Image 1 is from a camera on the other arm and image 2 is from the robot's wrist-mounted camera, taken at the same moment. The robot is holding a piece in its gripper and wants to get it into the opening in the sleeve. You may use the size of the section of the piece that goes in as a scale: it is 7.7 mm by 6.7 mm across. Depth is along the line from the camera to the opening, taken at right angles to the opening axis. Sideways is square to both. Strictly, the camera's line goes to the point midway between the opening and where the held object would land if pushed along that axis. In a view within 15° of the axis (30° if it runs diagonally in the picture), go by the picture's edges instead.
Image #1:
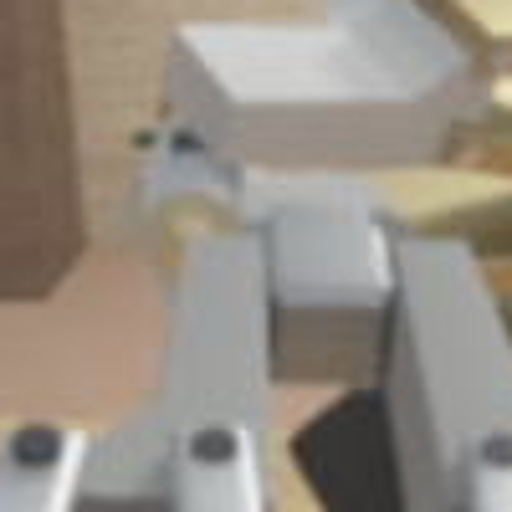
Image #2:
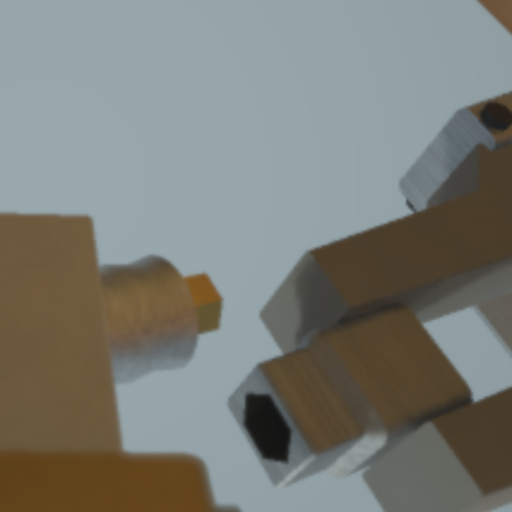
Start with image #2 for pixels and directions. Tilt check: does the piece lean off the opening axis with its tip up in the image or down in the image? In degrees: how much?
Down, 2°

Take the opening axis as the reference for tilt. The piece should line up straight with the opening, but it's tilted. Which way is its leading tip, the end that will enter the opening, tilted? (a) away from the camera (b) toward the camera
a

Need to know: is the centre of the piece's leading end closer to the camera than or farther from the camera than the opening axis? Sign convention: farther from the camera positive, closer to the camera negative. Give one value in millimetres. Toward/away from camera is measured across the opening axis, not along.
+1.7

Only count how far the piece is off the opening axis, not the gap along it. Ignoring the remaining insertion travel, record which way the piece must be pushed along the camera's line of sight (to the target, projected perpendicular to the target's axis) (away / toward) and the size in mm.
Toward, 1.7 mm

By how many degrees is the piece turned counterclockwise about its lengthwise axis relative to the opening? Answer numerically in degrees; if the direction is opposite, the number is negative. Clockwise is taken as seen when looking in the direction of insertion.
0
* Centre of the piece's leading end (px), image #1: [191, 257]
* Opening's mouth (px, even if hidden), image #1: [315, 239]
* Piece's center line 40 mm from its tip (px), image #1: [195, 146]
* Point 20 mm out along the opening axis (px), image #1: [306, 169]
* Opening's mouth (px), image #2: [266, 427]
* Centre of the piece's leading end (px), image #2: [203, 301]
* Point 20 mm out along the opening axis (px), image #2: [112, 485]
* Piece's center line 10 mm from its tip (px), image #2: [133, 318]
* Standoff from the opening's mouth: 0.9 mm
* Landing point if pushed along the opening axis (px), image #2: [209, 299]
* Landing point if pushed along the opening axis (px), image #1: [191, 261]

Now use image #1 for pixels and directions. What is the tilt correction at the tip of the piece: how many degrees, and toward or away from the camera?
4° away from the camera

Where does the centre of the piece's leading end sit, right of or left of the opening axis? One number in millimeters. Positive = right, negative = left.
-15.3

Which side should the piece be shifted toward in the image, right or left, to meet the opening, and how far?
Right, 15.3 mm
